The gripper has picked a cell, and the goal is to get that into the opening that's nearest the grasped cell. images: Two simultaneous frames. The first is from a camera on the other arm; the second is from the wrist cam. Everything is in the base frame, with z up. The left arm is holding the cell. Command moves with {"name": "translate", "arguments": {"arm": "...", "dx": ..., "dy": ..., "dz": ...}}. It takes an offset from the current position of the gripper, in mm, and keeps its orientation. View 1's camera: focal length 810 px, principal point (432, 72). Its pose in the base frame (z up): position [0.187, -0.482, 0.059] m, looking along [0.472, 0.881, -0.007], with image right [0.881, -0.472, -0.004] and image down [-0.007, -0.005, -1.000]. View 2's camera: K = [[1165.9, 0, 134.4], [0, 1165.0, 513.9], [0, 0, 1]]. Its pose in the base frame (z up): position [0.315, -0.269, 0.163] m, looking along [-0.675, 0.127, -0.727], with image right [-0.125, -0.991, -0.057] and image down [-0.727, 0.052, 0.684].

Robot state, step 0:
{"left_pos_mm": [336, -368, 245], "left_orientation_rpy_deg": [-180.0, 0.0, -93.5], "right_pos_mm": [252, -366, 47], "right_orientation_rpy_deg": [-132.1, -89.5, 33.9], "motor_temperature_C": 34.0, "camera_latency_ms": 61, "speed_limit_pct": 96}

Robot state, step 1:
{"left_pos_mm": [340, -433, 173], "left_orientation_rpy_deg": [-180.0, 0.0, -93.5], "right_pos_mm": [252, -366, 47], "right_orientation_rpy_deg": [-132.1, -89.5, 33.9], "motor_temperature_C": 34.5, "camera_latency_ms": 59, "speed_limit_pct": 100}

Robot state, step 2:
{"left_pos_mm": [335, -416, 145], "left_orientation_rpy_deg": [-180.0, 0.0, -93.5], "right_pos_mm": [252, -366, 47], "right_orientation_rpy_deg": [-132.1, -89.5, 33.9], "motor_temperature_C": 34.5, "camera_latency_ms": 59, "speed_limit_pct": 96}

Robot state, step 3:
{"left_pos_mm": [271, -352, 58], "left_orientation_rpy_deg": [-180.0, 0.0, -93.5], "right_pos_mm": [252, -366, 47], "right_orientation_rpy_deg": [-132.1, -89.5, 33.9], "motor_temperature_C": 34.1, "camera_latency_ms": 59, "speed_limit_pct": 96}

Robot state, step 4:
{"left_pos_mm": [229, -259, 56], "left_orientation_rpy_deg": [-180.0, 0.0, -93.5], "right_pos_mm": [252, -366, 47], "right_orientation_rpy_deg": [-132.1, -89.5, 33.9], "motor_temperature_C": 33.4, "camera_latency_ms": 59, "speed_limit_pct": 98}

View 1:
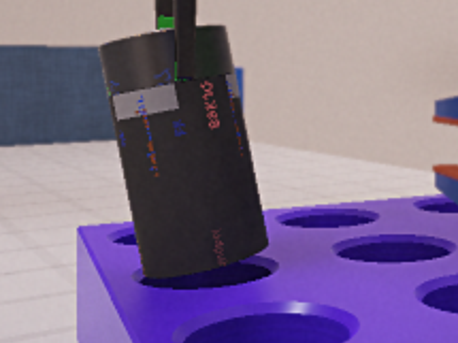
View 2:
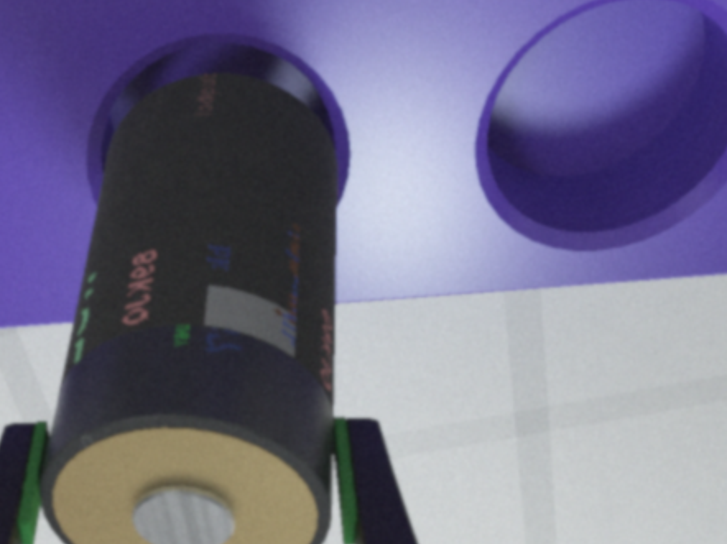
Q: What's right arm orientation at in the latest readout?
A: [-132.1, -89.5, 33.9]
